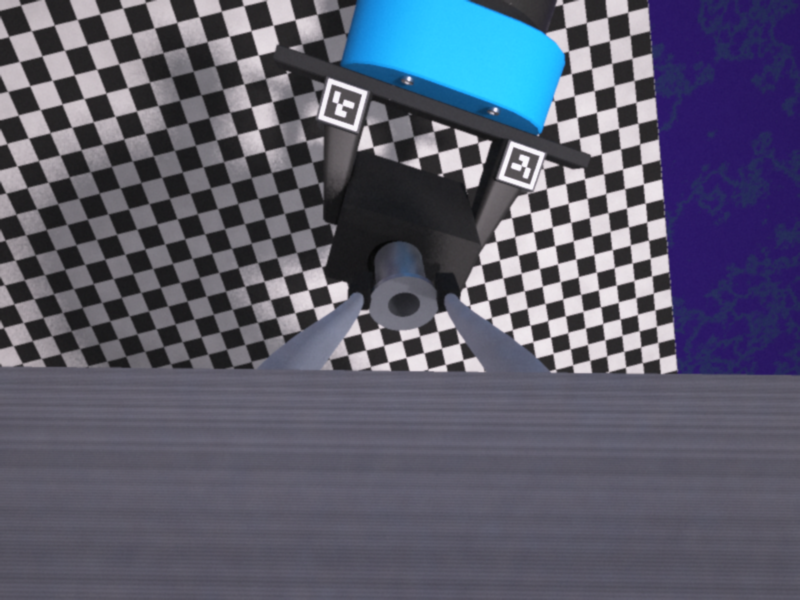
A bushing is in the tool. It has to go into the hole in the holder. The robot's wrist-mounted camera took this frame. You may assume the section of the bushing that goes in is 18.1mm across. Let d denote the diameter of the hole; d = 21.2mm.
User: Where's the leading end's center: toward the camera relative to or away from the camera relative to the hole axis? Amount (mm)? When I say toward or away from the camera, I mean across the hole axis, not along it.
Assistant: 2.7 mm toward
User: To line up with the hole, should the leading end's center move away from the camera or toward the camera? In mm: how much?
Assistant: 2.7 mm away
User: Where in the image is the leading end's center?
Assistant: (398, 261)
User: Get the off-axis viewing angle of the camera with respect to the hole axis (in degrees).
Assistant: 30
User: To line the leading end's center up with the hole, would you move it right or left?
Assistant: left
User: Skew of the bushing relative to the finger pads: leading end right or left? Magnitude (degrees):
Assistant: 5° left
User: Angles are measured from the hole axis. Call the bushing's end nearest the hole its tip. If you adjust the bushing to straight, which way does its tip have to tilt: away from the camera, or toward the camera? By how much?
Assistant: Away from the camera, 6 degrees
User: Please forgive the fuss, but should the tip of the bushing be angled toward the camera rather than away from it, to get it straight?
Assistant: No
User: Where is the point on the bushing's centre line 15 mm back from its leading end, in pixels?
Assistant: (401, 286)
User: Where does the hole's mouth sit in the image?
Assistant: (394, 264)
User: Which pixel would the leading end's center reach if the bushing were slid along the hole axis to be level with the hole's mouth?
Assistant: (398, 258)
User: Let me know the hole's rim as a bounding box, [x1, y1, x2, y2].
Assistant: [367, 240, 421, 287]
